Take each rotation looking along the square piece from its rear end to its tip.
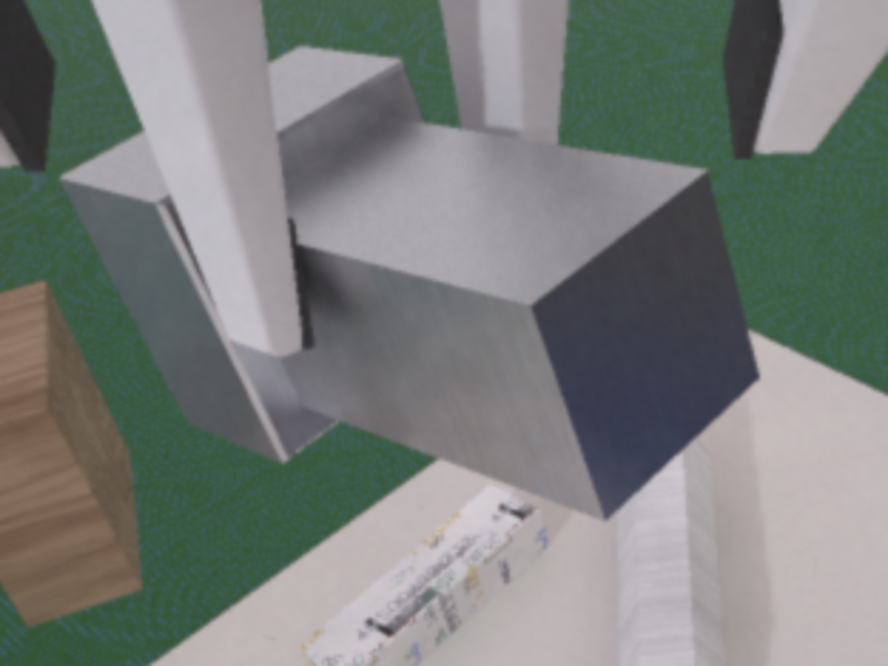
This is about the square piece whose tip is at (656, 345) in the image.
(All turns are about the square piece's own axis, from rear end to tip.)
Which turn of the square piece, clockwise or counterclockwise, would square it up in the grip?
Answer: counterclockwise
